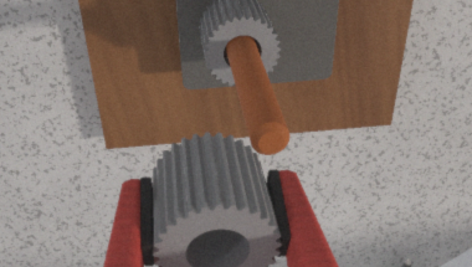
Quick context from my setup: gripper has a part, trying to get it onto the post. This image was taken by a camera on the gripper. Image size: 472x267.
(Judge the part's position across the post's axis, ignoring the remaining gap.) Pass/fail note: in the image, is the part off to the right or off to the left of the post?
Off to the left

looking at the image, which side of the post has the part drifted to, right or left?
left

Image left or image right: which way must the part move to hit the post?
Image right

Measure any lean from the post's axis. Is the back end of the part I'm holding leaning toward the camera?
No.

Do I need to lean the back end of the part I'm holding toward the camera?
Yes.

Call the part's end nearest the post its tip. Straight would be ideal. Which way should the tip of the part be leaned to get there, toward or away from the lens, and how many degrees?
Away from the lens, 2.6°
